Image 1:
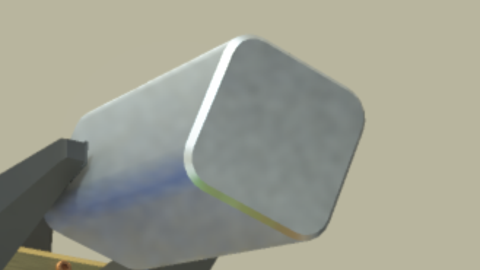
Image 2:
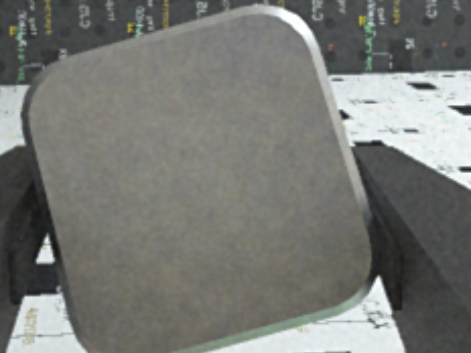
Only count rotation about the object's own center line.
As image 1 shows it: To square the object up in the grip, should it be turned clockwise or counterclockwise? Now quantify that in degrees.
16 degrees counterclockwise
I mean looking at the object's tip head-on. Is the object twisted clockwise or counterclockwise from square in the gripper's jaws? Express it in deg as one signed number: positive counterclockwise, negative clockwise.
-16
